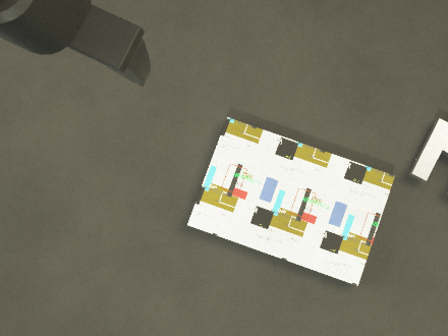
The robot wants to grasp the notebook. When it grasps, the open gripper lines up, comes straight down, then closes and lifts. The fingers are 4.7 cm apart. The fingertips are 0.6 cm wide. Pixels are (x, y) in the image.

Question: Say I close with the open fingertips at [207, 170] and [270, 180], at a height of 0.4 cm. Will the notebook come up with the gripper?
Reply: No.
